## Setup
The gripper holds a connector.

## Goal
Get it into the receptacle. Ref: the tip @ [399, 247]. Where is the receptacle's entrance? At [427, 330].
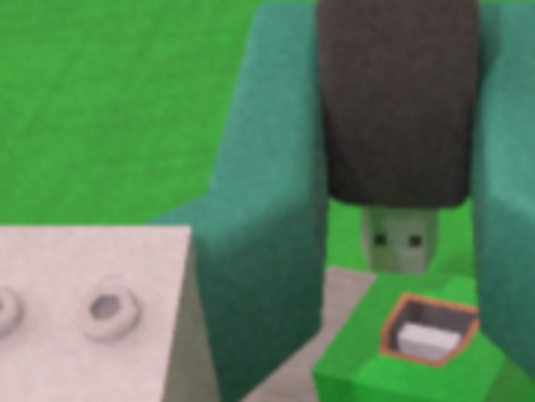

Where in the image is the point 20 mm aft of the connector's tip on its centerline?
[399, 114]
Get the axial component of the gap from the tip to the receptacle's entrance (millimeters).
6.7
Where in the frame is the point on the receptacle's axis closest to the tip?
[418, 281]
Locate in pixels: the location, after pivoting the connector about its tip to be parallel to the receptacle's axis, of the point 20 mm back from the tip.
[368, 86]
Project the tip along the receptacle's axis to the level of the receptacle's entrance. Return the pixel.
[409, 295]
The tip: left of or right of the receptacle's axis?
left
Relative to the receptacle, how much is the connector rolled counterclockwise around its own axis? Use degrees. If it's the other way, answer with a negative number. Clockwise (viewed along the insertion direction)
+21.1
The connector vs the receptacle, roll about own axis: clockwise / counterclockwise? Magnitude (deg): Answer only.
21.1° counterclockwise
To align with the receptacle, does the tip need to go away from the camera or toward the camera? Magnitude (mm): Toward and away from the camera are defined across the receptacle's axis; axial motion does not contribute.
6.1 mm toward
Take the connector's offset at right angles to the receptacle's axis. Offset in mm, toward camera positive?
-6.1 mm
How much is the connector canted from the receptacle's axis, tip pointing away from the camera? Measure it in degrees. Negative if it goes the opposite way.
+14.5
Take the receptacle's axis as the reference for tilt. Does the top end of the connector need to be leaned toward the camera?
No
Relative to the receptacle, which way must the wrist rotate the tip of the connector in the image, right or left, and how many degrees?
Right, 7.1 degrees
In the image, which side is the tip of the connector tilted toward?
Left
